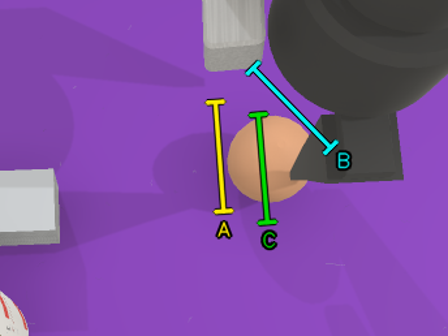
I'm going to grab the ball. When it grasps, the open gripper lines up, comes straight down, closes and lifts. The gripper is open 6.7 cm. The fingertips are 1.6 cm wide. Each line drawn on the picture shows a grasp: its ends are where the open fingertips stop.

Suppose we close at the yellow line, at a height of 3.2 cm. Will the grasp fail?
Yes.
